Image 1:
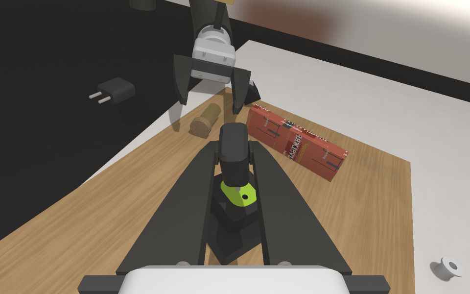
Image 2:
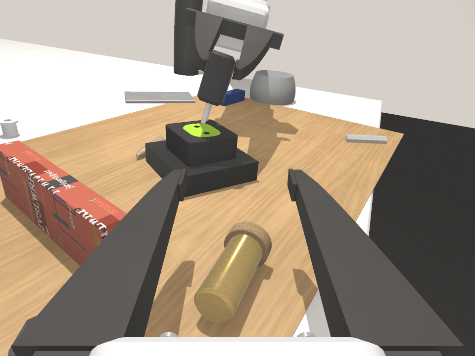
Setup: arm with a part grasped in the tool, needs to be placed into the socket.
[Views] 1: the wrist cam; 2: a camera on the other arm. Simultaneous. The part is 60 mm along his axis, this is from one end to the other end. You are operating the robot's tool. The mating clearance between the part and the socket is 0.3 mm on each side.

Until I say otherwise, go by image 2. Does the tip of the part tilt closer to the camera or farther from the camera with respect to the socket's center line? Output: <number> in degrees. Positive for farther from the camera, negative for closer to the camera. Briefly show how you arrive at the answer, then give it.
If it were straight, the part would be seen about 72° from end-on
It's seen about 81° from end-on
Its rear end leans 81 - 72 = 9° farther from the camera, so its tip points closer to the camera
So: -9
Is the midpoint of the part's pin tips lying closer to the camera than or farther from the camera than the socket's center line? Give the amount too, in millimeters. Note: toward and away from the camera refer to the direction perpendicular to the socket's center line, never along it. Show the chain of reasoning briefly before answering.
Image 2: tip at (203, 121), socket at (201, 129)
Image 1: tip at (238, 180), socket at (239, 189)
Let g be the gap along the axis, d the offset away from image 2's camera, and s the offset to the right in image 2
s ≈ 1.8 mm
In image 2 it looks 7.1 mm out along the axis: 0.94 g + 0.33 d = 7.1
In image 1 it looks 8.1 mm out along the axis: 0.66 g - 0.71 d - 0.25 s = 8.1
Solving: g = 8.9 mm, d = -3.8 mm
So: closer, 3.8 mm
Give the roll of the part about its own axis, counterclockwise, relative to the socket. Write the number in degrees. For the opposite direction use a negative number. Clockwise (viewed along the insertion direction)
-37
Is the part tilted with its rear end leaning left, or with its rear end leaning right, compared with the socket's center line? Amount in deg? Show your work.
Tip at (203, 121)
50 mm back along its center line: (220, 66)
If it were straight, that would be at (206, 64)
The difference has a component of 15.0 px right
At about 1.19 px/mm, that's 15.0 / 1.19 = 12.6 mm
Its rear end leans asin(12.6 / 50) = 15° that way, so its tip points left
So: right, 15°
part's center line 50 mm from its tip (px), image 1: (234, 146)
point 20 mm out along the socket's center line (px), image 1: (242, 175)
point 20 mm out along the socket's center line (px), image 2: (202, 108)
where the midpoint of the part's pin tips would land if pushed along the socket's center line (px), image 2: (203, 131)
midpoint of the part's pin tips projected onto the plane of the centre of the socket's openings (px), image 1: (236, 186)
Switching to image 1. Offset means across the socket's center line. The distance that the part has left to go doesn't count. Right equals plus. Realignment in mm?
2.9 mm
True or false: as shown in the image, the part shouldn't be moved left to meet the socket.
True
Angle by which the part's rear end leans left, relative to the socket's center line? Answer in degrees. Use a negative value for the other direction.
11
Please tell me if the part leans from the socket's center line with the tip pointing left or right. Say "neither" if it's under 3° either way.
right
